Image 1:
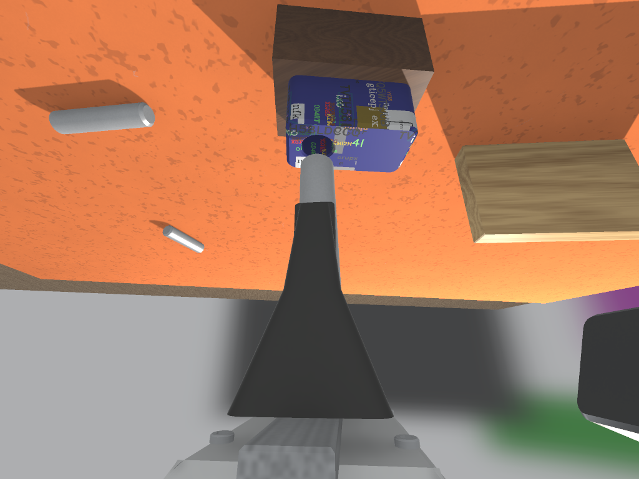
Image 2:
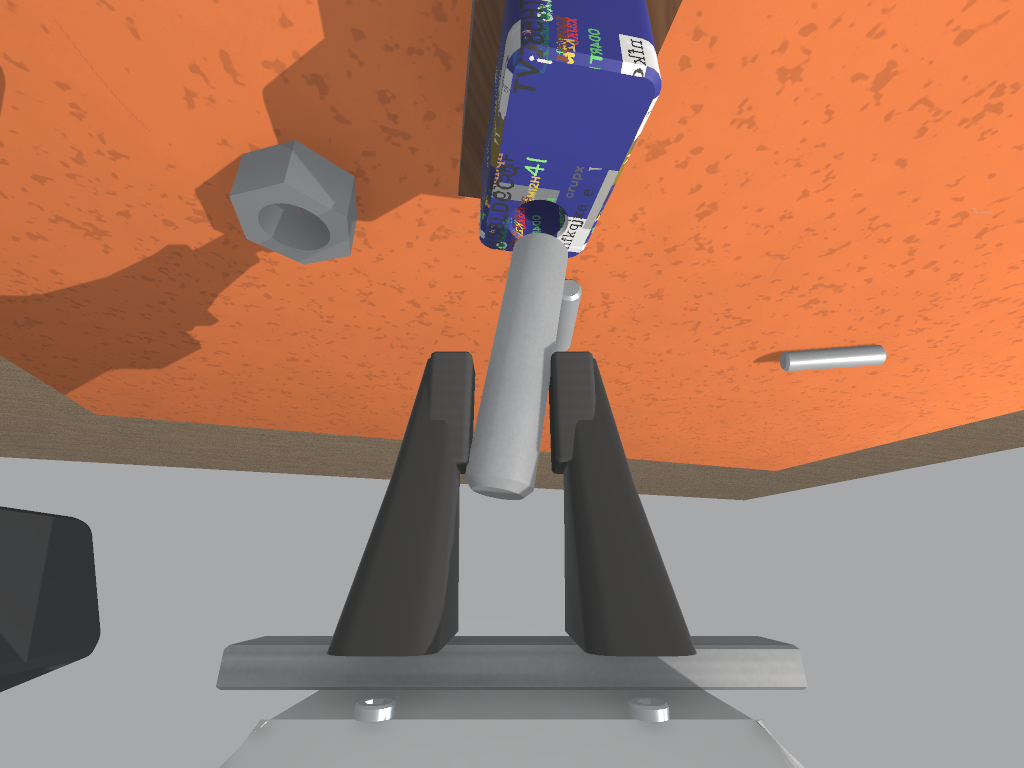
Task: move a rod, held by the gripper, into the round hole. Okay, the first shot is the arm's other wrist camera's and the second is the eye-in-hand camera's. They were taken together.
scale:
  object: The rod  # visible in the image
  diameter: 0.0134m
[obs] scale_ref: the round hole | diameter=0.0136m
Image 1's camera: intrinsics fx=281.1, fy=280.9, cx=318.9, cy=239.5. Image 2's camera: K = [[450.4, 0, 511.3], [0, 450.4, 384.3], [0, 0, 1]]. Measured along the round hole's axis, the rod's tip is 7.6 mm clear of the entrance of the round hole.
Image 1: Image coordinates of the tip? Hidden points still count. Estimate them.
[316, 164]
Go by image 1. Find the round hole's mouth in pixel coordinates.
[317, 148]
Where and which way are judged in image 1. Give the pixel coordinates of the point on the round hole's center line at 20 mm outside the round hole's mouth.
[317, 188]
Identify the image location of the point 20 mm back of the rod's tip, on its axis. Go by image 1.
[317, 201]
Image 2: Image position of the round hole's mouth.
[538, 223]
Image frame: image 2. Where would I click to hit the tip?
[541, 247]
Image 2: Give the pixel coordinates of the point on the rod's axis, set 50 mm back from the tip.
[506, 442]
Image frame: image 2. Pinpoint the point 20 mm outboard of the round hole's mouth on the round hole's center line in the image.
[540, 290]
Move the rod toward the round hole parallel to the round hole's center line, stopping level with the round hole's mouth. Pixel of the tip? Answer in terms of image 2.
[540, 223]
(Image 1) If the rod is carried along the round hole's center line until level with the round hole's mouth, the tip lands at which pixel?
[317, 149]
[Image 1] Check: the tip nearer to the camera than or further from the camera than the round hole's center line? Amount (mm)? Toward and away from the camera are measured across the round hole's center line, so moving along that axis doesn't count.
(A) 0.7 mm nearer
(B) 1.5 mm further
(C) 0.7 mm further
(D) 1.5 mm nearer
C
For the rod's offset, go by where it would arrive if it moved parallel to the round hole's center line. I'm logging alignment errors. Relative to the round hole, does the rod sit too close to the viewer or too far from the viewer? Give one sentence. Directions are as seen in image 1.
It sits too far from the viewer.
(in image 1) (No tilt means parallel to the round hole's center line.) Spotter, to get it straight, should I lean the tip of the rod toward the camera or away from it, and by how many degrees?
Toward the camera, 10°
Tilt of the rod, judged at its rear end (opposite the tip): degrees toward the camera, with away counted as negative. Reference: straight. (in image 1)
10°
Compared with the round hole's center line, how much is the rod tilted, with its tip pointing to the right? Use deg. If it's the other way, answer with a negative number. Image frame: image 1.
-1
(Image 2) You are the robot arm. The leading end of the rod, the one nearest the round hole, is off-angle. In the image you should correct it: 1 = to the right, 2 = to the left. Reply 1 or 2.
2
